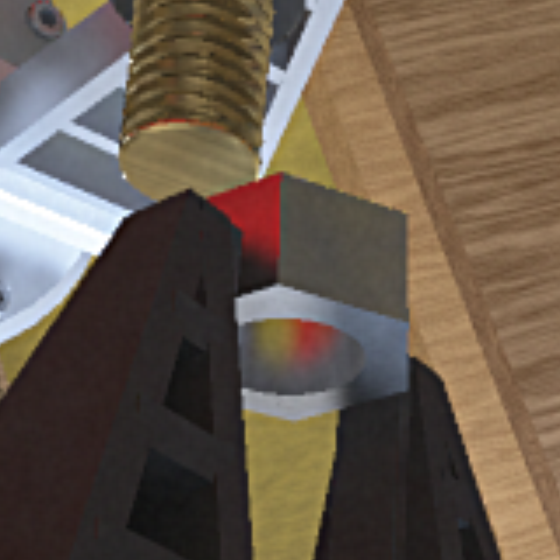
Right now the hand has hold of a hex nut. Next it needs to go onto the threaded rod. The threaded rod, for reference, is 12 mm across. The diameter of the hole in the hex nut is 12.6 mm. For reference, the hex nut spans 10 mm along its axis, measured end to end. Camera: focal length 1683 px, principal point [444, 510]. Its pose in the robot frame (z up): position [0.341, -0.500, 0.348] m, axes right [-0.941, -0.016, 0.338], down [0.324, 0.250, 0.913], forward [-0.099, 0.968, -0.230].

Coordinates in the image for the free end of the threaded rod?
[189, 170]

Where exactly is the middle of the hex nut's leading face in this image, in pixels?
[288, 248]

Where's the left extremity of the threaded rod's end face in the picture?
[118, 163]

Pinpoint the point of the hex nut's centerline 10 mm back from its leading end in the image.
[286, 356]

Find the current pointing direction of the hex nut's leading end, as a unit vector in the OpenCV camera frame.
[-0.02, -0.92, 0.40]

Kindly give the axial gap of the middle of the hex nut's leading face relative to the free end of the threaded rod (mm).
6 mm

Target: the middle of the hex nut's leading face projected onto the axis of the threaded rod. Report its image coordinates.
[183, 230]

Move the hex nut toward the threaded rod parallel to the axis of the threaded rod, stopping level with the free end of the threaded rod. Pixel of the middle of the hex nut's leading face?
[292, 189]

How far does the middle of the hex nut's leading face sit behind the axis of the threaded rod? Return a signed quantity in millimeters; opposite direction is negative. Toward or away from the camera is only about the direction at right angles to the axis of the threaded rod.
1

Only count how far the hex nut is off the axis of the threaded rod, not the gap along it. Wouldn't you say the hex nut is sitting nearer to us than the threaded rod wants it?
No

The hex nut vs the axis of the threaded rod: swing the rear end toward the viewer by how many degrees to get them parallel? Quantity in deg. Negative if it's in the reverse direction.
1

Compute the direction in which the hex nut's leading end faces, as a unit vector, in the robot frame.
[-0.32, 0.16, -0.93]

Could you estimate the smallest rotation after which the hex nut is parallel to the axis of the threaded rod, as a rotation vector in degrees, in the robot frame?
[2, 2, 0]

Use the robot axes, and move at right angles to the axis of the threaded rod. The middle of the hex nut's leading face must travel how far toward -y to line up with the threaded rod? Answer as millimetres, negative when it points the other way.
2
